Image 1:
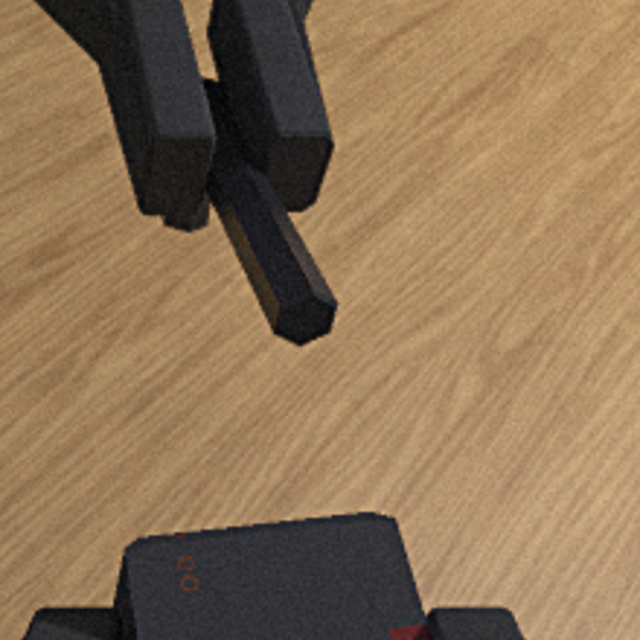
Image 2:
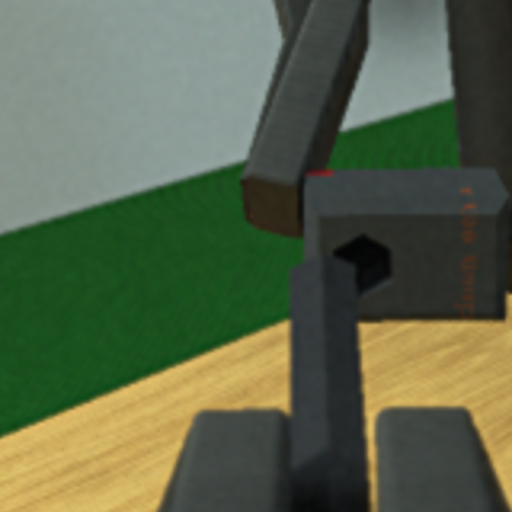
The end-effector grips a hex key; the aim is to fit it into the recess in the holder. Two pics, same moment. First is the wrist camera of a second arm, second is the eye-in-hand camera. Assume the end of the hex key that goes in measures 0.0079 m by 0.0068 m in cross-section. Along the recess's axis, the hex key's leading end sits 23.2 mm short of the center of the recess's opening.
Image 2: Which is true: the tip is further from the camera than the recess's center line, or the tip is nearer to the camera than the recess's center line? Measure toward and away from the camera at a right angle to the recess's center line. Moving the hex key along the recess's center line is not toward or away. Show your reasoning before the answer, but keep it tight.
Image 2: tip at (323, 279), recess at (362, 266)
Image 1: tip at (307, 321), recess at (299, 548)
Let g be the gap along the axis, d the offset away from image 2's camera, and s the offset to the right in image 2
s ≈ -4.7 mm
In image 2 it looks 1.1 mm out along the axis: 0.33 g + 0.94 d + 0.04 s = 1.1
In image 1 it looks 23.3 mm out along the axis: 0.92 g - 0.36 d + 0.13 s = 23.3
Solving: g = 23.3 mm, d = -6.8 mm
Answer: nearer

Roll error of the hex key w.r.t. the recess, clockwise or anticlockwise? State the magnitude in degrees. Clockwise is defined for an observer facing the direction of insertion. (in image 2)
anticlockwise, 3°

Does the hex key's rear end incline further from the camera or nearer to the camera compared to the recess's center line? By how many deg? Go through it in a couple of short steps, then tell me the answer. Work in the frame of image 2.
Tip at (323, 279)
30 mm back along its center line: (331, 493)
If it were straight, that would be at (322, 402)
The difference has a component of 98.7 px further from the camera
At about 10.89 px/mm, that's 98.7 / 10.89 = 9.1 mm
Its rear end leans asin(9.1 / 30) = 18° that way, so its tip points nearer to the camera
Answer: further, 18°
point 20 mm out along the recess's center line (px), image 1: (258, 382)
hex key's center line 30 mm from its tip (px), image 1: (237, 186)
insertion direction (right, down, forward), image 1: [0.21, 0.80, -0.56]
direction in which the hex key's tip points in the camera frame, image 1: [0.28, 0.58, -0.76]
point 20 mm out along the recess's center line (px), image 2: (368, 325)
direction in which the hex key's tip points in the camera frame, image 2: [-0.03, -0.48, 0.88]
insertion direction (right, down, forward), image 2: [-0.01, -0.20, 0.98]
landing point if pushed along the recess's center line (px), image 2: (323, 216)
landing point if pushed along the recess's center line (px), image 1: (361, 512)
